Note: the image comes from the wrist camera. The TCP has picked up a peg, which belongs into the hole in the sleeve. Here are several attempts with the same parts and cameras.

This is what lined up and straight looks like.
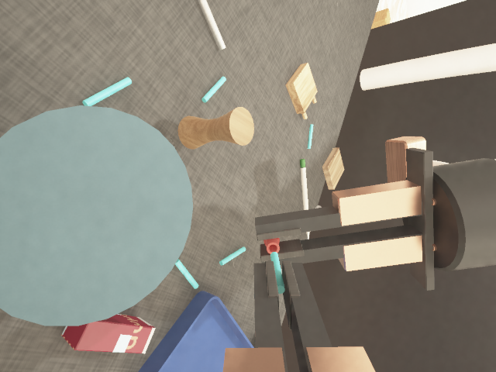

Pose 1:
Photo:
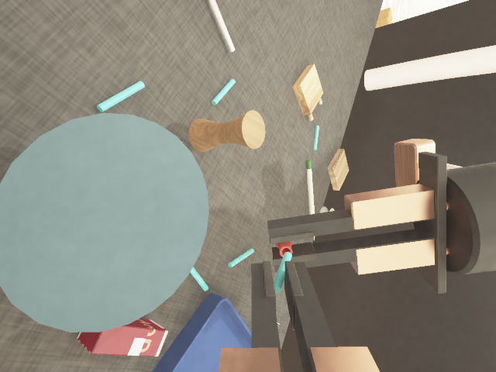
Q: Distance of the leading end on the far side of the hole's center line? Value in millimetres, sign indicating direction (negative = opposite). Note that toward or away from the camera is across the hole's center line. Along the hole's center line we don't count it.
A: -3.3
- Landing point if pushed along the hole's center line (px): (285, 247)
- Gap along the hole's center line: 11.0 mm

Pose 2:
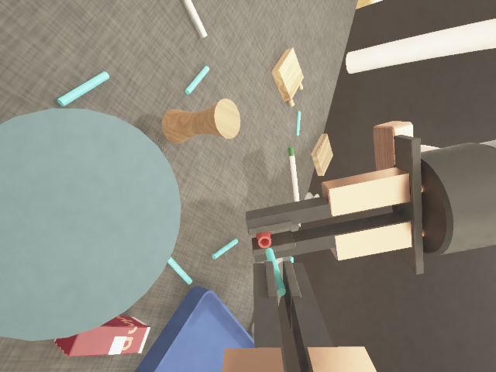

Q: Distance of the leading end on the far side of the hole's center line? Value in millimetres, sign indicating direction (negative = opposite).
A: +1.5
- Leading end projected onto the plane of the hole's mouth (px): (267, 243)
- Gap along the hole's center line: 10.3 mm

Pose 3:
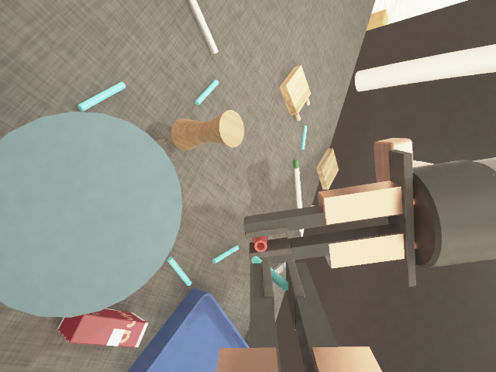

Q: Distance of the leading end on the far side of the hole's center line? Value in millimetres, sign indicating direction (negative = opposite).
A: -0.3
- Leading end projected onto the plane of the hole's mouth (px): (254, 246)
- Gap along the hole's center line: 20.0 mm

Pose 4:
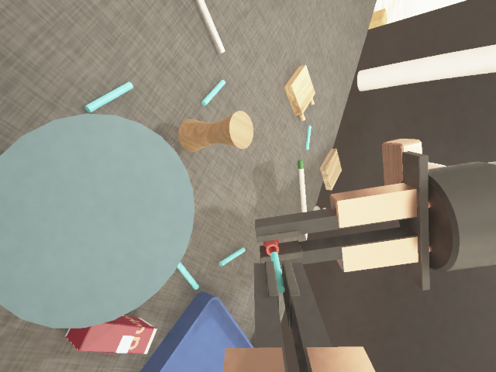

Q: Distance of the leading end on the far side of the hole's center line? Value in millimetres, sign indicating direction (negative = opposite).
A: -3.1
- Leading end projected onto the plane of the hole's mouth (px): (272, 246)
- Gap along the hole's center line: 13.1 mm

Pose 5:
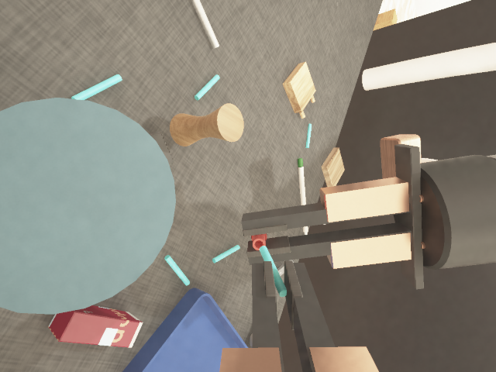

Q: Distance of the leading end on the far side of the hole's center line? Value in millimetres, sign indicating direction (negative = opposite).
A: -2.2
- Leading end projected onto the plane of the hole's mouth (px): (262, 241)
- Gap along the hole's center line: 11.2 mm

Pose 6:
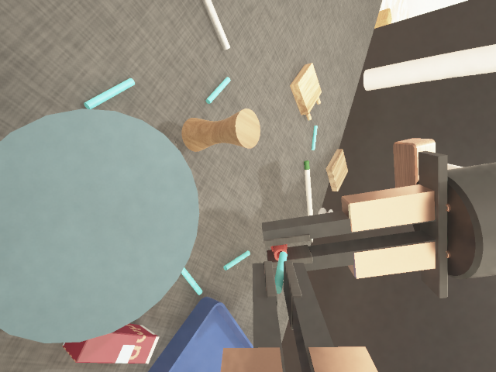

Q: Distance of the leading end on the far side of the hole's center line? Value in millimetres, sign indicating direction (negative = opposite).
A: -1.7
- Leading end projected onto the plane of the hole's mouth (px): (282, 252)
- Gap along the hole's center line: 3.2 mm

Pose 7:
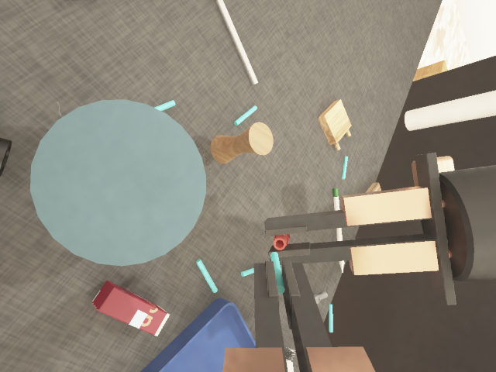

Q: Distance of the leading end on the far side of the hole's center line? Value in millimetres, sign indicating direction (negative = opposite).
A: +2.3
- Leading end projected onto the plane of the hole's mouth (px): (277, 246)

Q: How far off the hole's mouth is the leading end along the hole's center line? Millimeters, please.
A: Hard to tell from this far: roughly 6 to 28 mm. A closer look would settle it.
